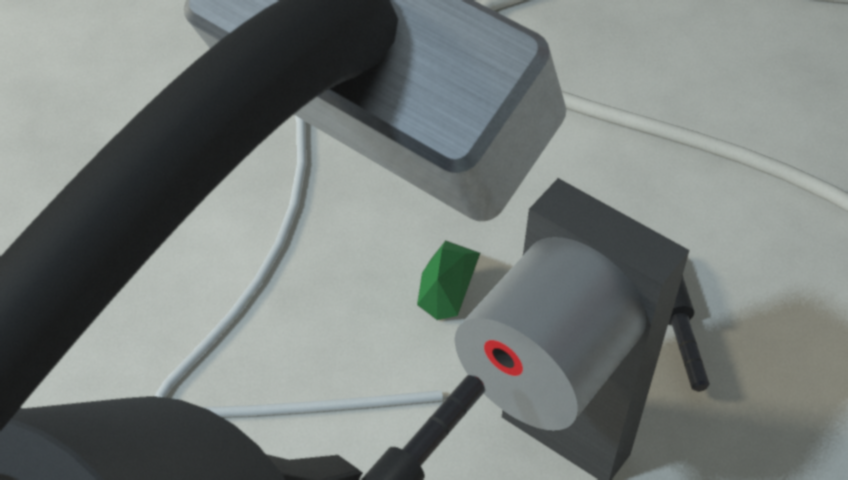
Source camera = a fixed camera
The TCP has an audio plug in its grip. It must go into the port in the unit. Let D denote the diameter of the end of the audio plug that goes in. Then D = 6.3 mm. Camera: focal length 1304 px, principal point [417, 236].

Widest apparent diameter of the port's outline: 27 px
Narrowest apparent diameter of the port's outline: 13 px
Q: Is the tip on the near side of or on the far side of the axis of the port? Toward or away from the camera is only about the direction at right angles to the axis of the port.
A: Near side
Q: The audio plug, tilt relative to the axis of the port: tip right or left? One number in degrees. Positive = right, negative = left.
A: 0
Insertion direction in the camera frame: [0.60, -0.61, 0.51]
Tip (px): [477, 381]
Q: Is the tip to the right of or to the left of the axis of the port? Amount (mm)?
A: Left, 1.0 mm
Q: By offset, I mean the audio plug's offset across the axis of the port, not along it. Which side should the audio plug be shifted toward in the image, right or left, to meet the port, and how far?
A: Right, 1.0 mm
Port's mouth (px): [503, 358]
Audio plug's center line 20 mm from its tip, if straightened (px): [430, 435]
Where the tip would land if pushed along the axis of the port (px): [502, 353]
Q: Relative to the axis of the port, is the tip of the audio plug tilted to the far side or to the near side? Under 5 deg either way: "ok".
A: ok
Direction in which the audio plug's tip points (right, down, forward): [0.60, -0.61, 0.51]
